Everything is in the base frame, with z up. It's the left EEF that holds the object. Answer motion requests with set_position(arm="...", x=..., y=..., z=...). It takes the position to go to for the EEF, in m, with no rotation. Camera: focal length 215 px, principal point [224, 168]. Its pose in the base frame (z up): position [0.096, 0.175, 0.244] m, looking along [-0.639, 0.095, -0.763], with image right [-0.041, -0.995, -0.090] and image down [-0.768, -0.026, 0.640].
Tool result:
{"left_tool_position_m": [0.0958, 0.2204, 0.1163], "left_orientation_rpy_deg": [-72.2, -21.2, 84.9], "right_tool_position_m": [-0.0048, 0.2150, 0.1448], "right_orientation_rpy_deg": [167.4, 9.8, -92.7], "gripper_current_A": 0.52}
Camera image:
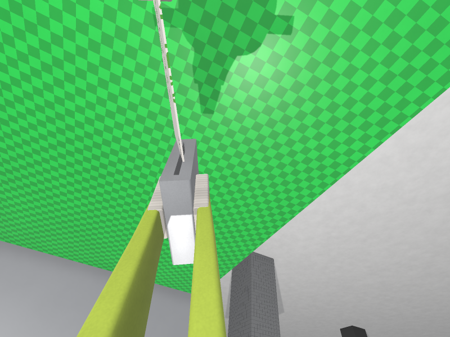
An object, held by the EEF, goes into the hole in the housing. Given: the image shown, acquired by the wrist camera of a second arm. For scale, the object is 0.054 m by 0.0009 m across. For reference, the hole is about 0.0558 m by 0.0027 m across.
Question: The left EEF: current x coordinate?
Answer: 0.0958
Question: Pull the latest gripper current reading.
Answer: 0.52 A
